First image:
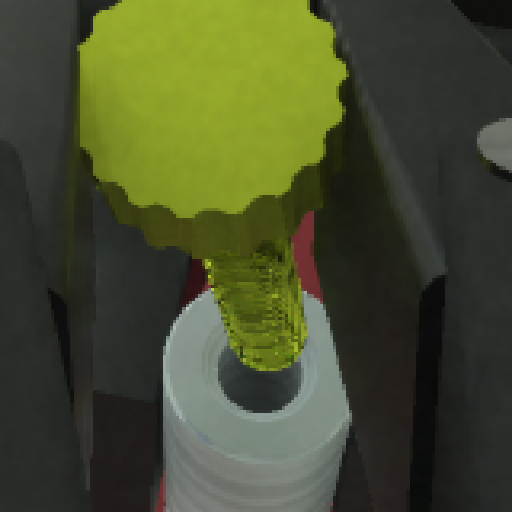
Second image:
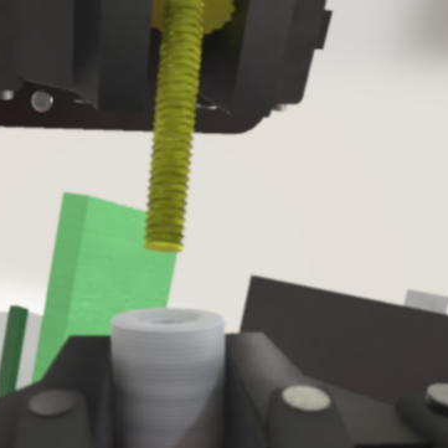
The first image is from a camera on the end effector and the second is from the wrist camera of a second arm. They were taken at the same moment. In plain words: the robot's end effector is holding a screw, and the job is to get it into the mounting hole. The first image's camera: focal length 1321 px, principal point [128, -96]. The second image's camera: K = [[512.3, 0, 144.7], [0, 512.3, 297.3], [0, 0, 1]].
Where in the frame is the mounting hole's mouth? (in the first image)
[260, 364]
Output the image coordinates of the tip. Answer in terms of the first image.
[268, 333]
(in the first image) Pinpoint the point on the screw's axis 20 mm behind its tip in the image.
[242, 234]
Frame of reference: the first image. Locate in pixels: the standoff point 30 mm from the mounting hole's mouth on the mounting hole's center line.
[281, 151]
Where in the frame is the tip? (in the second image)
[163, 249]
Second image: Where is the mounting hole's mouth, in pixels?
[167, 316]
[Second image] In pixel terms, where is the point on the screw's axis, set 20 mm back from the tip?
[175, 110]
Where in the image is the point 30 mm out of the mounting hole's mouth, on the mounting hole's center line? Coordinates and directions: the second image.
[166, 91]
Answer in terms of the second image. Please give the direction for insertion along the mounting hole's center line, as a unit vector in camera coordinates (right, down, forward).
[0.01, 0.99, 0.15]
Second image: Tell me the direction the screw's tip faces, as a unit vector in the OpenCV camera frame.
[-0.09, 0.99, -0.05]
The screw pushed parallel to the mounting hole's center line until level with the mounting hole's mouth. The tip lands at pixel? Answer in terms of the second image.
[163, 314]
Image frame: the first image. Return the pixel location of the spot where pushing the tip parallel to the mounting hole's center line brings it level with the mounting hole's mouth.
[262, 388]
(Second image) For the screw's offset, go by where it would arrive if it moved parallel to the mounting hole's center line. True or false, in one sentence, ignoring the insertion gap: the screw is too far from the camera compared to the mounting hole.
True, it is too far from the camera.
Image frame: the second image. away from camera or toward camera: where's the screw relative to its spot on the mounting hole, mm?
away from camera, 2.0 mm
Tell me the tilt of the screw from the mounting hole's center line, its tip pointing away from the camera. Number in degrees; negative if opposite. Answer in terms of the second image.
-11
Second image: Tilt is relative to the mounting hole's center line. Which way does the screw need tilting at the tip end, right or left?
Right
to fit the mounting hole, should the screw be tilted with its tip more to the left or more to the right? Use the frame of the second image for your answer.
right
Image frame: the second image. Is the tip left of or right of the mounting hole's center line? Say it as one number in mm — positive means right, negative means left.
-0.6
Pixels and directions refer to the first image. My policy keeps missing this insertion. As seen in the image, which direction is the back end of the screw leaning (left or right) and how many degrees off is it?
Left, 7 degrees
